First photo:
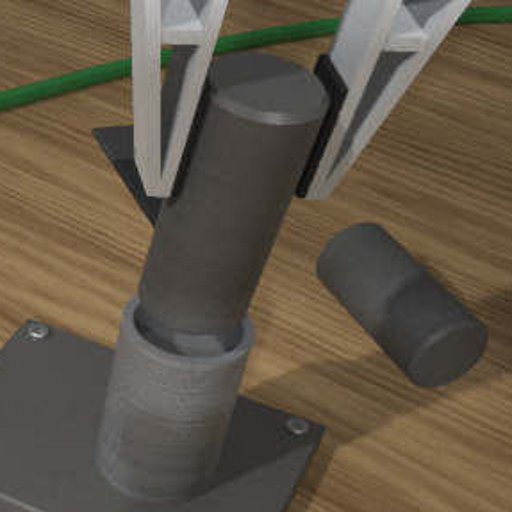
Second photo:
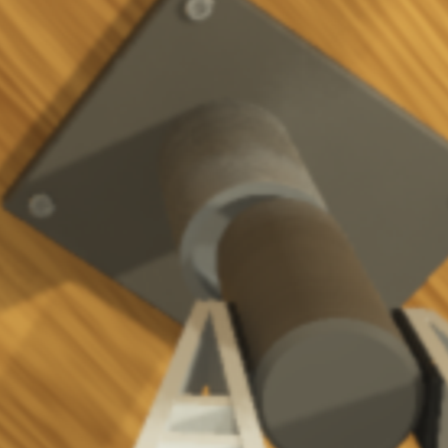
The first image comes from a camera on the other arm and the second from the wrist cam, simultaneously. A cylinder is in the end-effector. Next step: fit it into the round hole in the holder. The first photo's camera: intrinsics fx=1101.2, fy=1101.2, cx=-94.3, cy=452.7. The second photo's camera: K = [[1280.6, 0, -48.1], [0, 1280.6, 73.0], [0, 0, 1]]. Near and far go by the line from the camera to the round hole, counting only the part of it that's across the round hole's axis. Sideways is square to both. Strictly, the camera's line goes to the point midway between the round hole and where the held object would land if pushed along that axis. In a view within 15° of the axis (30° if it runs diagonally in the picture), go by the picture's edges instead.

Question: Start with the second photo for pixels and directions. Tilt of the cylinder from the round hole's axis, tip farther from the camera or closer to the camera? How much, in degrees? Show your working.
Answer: If it were straight, the cylinder would be seen about 29° from end-on
It's seen about 23° from end-on
Its rear end leans 29 - 23 = 6° closer to the camera, so its tip points farther from the camera
Final answer: farther, 6°

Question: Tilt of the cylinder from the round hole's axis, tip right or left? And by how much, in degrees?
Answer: 0°

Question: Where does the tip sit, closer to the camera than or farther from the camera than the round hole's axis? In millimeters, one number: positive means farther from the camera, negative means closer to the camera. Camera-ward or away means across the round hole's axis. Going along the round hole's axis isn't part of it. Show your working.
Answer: The second photo: tip at [281, 257], round hole at [259, 254]
The first photo: tip at [190, 302], round hole at [188, 323]
Let g be the gap along the axis, d the offset away from the second photo's camera, and s the offset to the right in the second photo
s ≈ 2.9 mm
In the second photo it looks 1.5 mm out along the axis: 0.48 g + 0.88 d - 0.01 s = 1.5
In the first photo it looks 3.8 mm out along the axis: 0.81 g + 0.41 d - 0.41 s = 3.8
Solving: g = 7.3 mm, d = -2.2 mm
Final answer: -2.2

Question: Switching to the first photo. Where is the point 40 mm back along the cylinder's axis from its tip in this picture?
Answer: [256, 111]

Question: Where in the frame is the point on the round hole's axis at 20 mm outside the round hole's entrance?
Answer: [209, 234]

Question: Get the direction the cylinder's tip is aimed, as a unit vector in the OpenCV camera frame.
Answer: [-0.07, 0.65, 0.75]

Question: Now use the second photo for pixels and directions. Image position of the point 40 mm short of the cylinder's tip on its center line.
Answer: [330, 380]

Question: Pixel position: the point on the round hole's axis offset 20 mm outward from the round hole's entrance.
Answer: [283, 318]

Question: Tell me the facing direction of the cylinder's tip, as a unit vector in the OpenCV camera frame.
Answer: [0.10, -0.24, 0.97]

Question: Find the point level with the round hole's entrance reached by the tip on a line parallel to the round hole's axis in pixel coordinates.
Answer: [272, 236]

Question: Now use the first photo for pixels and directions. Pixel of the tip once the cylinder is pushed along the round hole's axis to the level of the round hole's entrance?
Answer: [182, 333]
